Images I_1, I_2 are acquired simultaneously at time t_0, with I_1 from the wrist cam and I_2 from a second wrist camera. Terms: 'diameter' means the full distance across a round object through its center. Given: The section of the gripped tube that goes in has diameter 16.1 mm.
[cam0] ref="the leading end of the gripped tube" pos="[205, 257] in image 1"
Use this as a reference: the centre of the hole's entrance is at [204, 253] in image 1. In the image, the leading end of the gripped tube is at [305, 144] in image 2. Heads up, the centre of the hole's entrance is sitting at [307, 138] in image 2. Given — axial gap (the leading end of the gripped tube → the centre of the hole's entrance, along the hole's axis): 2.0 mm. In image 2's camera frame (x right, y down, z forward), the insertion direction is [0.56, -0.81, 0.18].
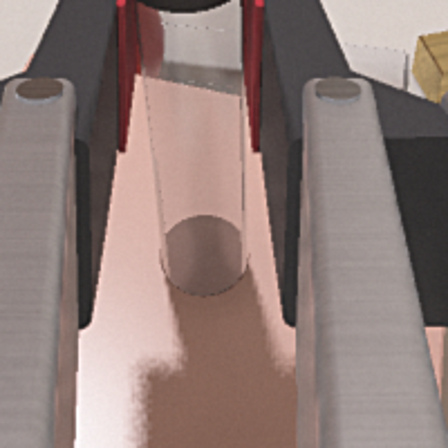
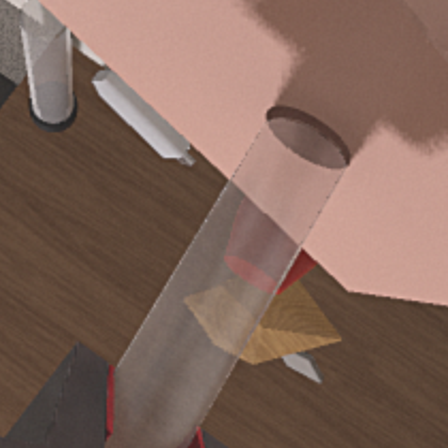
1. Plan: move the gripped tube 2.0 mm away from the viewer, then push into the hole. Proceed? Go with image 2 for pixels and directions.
No. Swing the gripped tube's rear end 3 degrees to the left, pivoting on its tip. Then make that move, and slide it straight in.
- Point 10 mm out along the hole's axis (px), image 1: [205, 221]
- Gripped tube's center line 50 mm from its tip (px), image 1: [193, 76]
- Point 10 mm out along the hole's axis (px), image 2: [277, 184]
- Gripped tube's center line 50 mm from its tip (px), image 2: [157, 396]
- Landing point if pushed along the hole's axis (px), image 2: [312, 135]
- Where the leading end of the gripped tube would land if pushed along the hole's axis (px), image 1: [205, 263]
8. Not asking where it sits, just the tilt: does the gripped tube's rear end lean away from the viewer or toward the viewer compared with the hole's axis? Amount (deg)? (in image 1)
Toward, 2 degrees
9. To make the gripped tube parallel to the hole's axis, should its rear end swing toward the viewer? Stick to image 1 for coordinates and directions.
No
